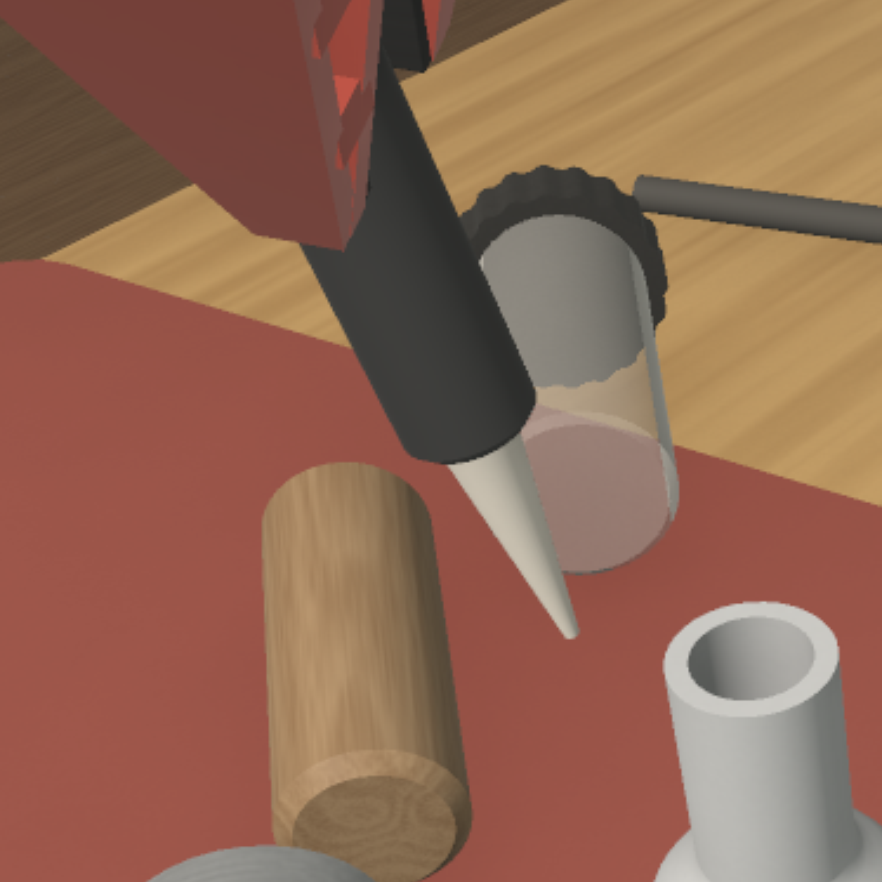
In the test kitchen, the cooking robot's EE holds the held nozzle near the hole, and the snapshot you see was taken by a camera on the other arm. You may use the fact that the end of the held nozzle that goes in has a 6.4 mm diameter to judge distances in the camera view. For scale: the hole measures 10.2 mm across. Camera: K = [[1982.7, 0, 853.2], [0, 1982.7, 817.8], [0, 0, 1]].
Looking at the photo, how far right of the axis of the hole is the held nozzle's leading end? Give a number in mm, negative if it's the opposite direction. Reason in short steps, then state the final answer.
Leading end at x=572, y=633, hole at x=751, y=657
Gap along the axis ≈ 1.2 mm
Pushed straight in, it lands at x=574, y=645
Its miss has a component of 171.8 px left
Scale that way ≈ 12.43 px/mm
Offset = 171.8 / 12.43 = 13.8 mm
Answer: -13.8
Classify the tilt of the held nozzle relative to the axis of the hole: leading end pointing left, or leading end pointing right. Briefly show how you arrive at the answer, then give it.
Leading end at x=572, y=633
30 mm back along its center line: x=421, y=317
If it were straight, that would be at x=502, y=305
The difference has a component of 82.9 px left
At about 14.35 px/mm, that's 82.9 / 14.35 = 5.8 mm
Its rear end leans asin(5.8 / 30) = 11° that way, so its leading end points right
Answer: Right
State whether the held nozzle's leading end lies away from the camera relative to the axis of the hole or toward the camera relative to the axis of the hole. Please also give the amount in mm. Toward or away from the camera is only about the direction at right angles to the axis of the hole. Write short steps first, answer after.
Leading end at x=572, y=633, hole at x=751, y=657
Gap along the axis ≈ 1.2 mm
Pushed straight in, it lands at x=574, y=645
Its miss has a component of 40.9 px away from the camera
Scale that way ≈ 7.97 px/mm
Offset = 40.9 / 7.97 = 5.1 mm
Answer: Away, 5.1 mm
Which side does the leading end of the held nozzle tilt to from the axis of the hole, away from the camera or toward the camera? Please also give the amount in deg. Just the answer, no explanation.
Toward, 2 degrees
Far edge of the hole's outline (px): x=742, y=618
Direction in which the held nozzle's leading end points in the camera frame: [0.26, 0.68, 0.69]
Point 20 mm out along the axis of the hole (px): x=723, y=449
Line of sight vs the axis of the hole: 50 degrees
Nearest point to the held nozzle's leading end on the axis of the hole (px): x=749, y=645
